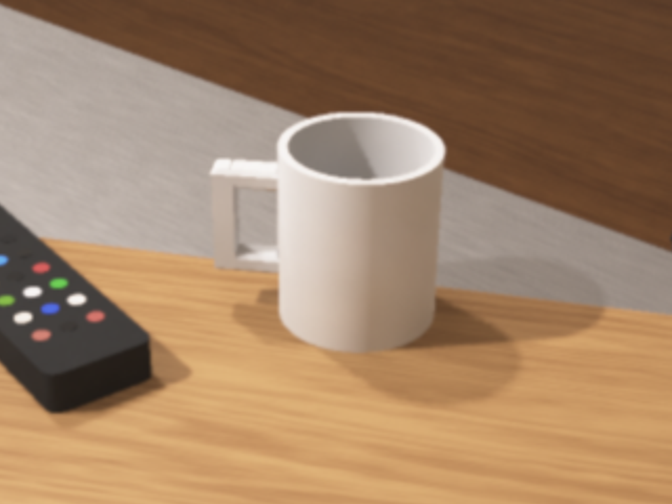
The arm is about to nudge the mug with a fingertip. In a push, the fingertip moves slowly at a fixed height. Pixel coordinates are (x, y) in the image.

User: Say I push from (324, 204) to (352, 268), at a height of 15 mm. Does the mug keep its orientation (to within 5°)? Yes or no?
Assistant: No
